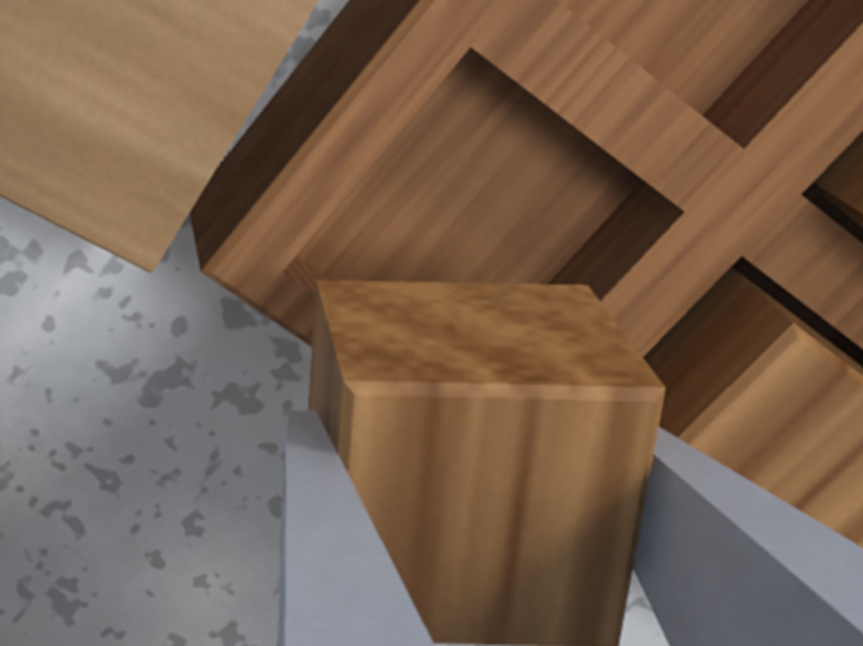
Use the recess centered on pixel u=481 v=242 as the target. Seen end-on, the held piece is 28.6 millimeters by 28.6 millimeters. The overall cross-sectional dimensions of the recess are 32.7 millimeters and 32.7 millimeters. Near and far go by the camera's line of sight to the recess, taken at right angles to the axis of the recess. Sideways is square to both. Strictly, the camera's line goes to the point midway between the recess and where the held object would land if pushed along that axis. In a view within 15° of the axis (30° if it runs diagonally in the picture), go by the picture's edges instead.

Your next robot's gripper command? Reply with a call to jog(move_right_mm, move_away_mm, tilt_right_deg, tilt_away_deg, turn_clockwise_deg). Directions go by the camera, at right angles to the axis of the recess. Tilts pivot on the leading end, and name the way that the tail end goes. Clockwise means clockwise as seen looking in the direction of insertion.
jog(13.3, -8.1, 2, 2, 36)
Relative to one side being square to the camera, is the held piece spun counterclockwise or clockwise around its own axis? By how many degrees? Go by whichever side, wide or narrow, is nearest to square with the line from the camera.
Clockwise, 24.5°
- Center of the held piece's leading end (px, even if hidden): (436, 398)
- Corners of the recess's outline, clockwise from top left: (470, 46), (685, 211), (491, 416), (282, 272)
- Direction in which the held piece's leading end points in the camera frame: [0.05, -0.38, 0.93]
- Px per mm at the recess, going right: 9.0
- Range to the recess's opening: 16.0 cm
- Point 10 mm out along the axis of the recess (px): (506, 275)
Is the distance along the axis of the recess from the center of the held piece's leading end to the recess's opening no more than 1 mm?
No
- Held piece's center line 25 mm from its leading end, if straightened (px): (499, 522)
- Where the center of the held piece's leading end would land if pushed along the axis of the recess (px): (413, 352)
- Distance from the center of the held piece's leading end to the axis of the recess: 15.6 mm
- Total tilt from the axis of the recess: 2.8°
